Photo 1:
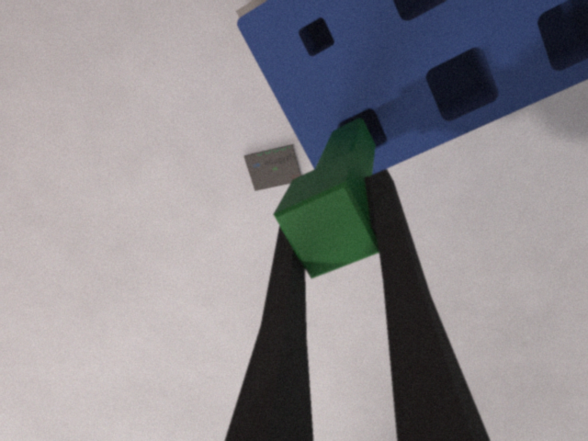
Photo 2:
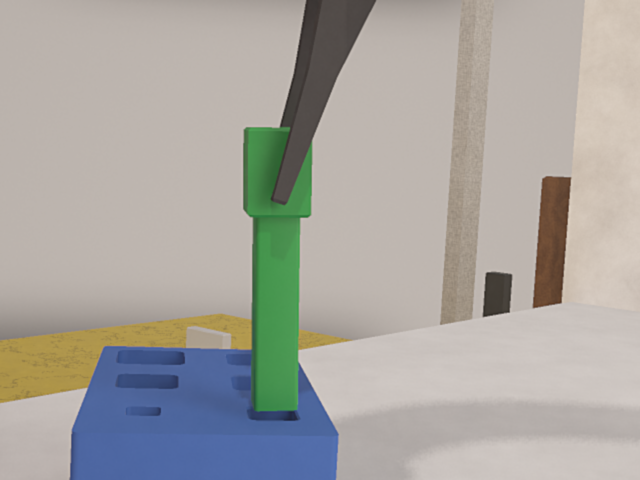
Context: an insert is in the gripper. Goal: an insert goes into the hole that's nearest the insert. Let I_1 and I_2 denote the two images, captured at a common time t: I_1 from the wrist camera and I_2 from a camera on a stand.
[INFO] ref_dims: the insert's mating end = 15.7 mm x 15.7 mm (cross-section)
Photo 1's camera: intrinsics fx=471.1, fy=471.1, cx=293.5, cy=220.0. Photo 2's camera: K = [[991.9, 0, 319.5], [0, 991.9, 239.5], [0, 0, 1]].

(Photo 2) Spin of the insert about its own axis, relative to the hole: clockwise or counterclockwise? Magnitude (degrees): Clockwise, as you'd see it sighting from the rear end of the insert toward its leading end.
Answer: Counterclockwise, 1 deg
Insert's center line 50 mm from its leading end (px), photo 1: (343, 174)
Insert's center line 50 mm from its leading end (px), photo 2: (275, 267)
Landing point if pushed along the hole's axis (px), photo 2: (273, 416)
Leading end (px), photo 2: (273, 404)
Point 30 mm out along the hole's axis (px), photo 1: (362, 152)
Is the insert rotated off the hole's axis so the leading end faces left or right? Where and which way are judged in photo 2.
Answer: Right
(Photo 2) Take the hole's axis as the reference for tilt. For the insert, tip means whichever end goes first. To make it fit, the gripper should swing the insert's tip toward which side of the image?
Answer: Left
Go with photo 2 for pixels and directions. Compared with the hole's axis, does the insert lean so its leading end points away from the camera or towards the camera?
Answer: Away
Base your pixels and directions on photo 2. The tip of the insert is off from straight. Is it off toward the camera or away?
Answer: away
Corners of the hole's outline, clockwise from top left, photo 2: (246, 406), (293, 407), (299, 420), (249, 419)
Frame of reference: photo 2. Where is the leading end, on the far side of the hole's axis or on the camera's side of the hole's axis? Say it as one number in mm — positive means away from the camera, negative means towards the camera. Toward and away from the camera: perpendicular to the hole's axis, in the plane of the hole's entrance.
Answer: -5
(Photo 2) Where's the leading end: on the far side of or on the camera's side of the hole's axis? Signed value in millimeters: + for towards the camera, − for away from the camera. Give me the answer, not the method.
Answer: 5
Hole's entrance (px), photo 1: (362, 132)
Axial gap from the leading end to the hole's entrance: 5 mm
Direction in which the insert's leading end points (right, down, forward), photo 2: [-0.02, 0.99, 0.13]
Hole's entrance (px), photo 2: (272, 413)
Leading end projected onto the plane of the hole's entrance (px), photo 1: (353, 137)
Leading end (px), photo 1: (353, 139)
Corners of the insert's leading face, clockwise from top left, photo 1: (330, 132), (361, 116), (376, 147), (345, 162)
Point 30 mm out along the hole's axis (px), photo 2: (276, 332)
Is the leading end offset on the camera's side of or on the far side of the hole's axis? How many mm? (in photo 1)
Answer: Far side, 2 mm
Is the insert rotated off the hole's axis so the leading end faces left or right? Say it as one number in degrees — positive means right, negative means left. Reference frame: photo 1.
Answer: 3
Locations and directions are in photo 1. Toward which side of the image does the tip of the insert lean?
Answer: Right
